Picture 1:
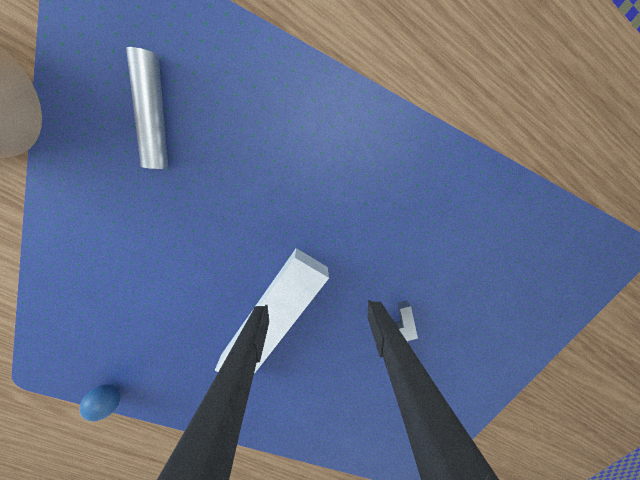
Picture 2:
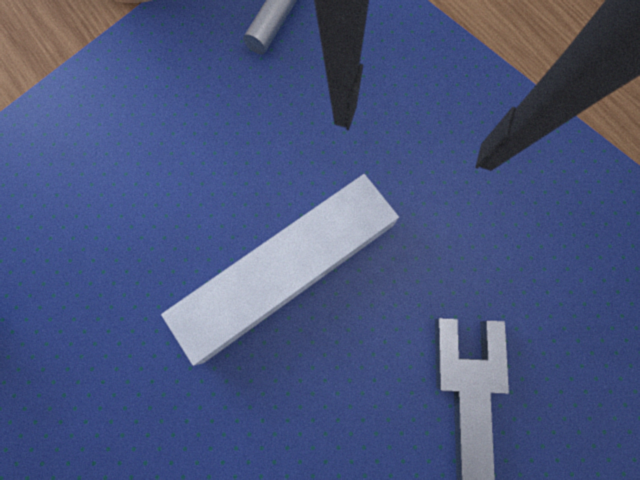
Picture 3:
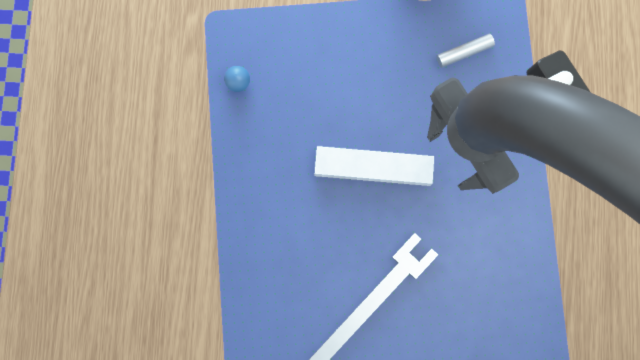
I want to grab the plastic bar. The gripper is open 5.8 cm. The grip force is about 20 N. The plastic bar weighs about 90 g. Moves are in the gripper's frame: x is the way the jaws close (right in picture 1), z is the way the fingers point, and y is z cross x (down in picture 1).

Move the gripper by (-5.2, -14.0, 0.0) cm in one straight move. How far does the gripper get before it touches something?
All the way

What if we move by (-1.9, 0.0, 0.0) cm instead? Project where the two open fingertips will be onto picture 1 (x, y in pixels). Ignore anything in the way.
(236, 314) and (336, 310)

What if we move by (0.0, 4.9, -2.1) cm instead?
(271, 407) and (371, 402)

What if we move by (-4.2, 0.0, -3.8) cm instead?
(160, 370) and (290, 364)

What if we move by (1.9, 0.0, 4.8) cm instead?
(304, 272) and (380, 269)
